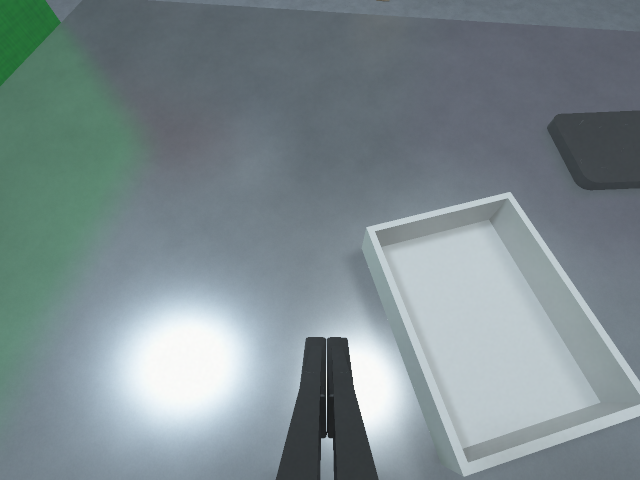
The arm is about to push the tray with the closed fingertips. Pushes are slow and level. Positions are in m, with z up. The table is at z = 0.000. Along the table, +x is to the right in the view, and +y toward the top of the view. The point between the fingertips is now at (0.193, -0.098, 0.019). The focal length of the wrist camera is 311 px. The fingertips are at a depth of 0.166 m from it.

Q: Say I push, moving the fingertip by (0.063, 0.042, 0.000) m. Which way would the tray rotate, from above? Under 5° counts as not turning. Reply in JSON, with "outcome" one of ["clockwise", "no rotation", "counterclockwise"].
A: {"outcome": "clockwise"}

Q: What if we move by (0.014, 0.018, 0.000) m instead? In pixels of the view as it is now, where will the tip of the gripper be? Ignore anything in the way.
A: (351, 319)

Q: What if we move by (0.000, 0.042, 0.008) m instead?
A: (325, 275)
